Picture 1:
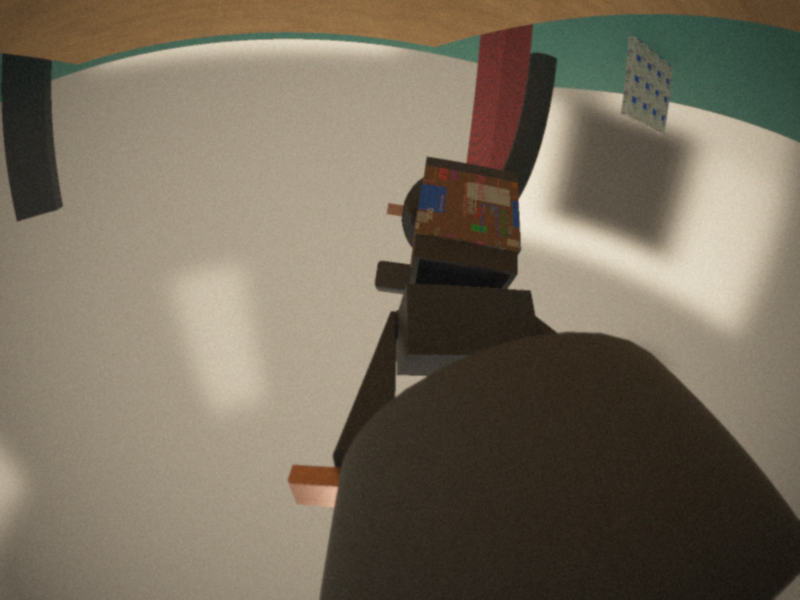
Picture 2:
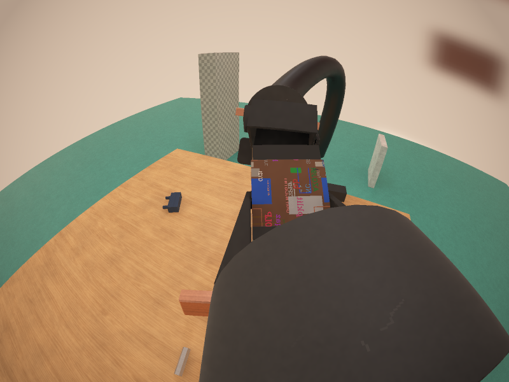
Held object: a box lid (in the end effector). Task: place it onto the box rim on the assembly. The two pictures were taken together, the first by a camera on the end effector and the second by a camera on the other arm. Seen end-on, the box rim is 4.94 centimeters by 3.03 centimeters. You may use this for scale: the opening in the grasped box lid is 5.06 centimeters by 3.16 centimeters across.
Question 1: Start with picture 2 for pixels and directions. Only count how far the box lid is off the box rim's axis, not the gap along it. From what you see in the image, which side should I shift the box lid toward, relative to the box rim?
The right

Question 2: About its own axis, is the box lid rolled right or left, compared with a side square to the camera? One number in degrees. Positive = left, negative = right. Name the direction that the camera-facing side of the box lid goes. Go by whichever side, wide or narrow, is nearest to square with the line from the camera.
+2

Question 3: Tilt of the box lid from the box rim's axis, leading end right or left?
Left

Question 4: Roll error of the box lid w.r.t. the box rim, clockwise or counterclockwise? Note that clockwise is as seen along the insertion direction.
Clockwise

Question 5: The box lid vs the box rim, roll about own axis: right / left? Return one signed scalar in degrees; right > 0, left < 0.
-5

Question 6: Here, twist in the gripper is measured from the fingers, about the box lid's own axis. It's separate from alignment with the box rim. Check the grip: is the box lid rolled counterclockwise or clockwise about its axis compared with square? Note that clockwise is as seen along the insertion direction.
Clockwise

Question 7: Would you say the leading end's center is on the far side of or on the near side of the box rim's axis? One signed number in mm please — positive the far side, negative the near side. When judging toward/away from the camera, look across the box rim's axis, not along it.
+5.6

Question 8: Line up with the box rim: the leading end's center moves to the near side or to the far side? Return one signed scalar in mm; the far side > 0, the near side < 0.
-5.6
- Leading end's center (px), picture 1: (460, 304)
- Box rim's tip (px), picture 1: (460, 280)
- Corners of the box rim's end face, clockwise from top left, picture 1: (413, 255), (518, 274), (499, 301), (409, 285)
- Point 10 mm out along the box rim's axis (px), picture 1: (458, 298)
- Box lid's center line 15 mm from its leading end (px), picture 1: (463, 335)
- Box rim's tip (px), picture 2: (283, 154)
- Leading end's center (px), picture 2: (281, 141)
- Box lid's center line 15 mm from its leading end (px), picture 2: (282, 127)
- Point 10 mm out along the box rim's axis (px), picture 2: (282, 143)
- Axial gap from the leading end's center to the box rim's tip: 15.7 mm
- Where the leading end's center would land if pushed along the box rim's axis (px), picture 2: (282, 157)
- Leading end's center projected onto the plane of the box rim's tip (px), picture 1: (462, 274)
